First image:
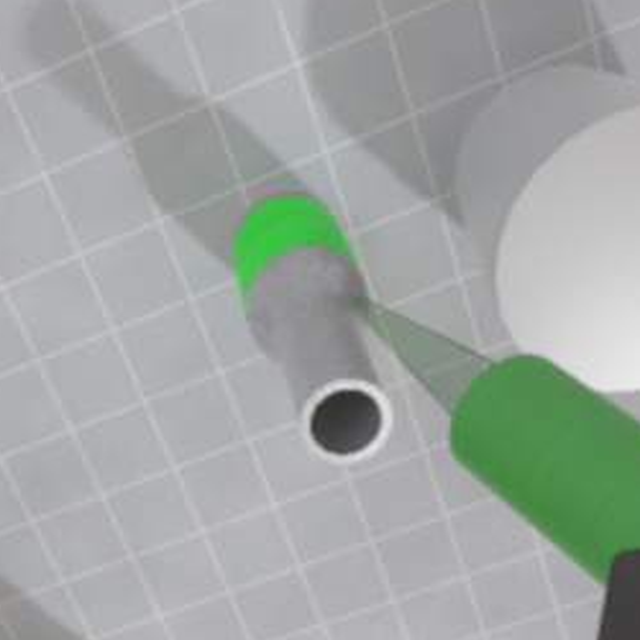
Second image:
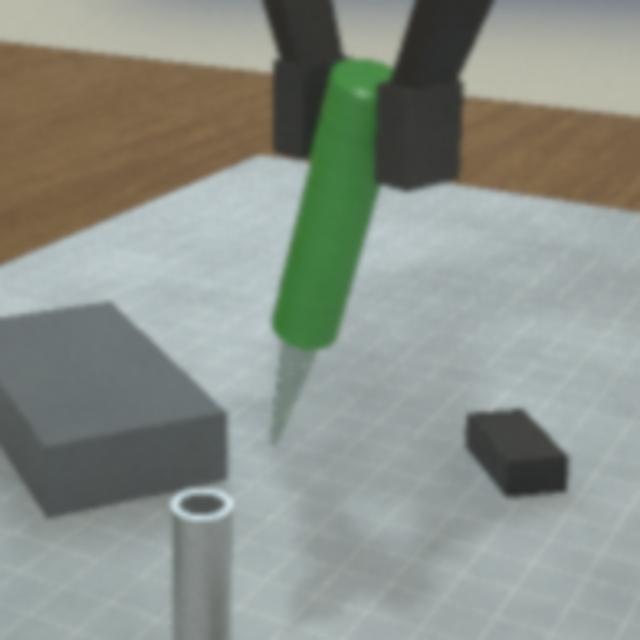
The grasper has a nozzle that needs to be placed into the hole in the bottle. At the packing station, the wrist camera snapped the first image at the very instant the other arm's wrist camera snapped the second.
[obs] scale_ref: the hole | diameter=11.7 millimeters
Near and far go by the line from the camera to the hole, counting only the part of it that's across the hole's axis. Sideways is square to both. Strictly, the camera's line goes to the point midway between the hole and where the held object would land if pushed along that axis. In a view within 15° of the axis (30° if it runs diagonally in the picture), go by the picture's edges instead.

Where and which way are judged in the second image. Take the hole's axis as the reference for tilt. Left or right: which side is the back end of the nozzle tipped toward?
Right

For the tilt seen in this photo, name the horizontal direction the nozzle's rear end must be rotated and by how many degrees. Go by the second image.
Left, 10°

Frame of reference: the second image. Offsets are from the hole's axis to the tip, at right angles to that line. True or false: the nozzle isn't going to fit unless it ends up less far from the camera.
True

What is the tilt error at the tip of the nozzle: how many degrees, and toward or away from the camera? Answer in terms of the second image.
19° away from the camera

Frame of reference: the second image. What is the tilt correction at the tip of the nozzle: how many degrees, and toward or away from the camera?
19° toward the camera

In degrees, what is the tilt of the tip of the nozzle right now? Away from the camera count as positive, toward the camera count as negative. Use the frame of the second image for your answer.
+19°

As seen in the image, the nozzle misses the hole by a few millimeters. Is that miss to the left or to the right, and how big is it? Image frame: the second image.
To the right, 17.4 mm
